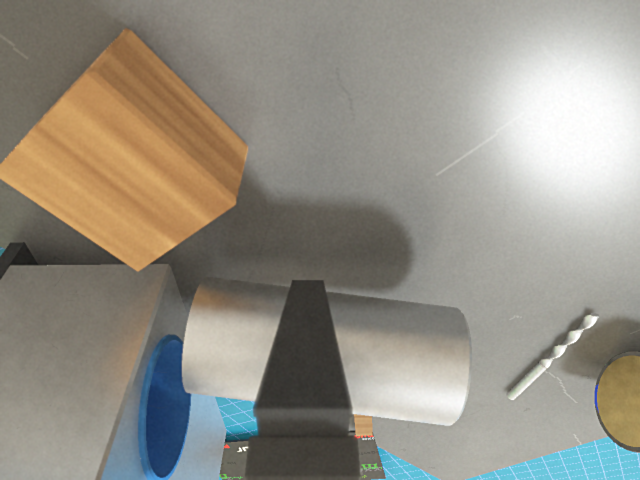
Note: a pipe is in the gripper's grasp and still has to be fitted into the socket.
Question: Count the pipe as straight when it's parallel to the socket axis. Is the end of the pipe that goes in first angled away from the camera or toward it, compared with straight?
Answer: toward

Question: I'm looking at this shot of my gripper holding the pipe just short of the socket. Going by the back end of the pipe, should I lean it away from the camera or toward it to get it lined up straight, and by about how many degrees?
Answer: Toward the camera, 4°

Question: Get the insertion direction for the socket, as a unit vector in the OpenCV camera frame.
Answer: [-1.00, 0.01, 0.04]

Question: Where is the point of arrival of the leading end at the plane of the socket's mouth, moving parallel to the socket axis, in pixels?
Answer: (171, 333)

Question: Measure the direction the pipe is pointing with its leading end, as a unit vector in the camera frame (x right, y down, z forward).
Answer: [-0.99, -0.12, 0.01]

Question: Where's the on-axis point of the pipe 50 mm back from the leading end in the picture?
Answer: (385, 356)

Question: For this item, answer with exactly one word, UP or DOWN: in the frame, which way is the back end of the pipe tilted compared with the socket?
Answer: DOWN

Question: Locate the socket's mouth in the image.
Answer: (171, 406)

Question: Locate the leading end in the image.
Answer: (199, 333)
